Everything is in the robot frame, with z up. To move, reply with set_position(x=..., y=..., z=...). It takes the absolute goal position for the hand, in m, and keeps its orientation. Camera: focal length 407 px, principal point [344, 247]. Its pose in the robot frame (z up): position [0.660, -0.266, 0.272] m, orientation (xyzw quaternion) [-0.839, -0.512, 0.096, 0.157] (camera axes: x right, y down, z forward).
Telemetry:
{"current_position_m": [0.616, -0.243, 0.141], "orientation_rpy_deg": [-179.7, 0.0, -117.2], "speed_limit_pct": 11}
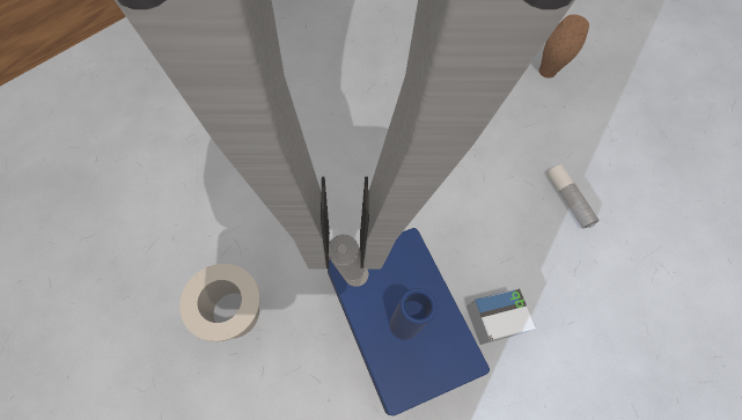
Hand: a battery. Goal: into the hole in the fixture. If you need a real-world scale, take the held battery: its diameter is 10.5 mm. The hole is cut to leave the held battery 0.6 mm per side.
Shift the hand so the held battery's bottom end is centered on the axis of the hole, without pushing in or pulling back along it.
set_position(x=0.638, y=-0.223, z=0.141)
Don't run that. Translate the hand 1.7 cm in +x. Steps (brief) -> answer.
Now at [0.616, -0.243, 0.141]
Move by [0.017, 0.000, 0.000]
x: 0.616 + 0.017 = 0.633
y: -0.243 + 0.000 = -0.243
z: 0.141 + 0.000 = 0.141
Final answer: set_position(x=0.633, y=-0.243, z=0.141)
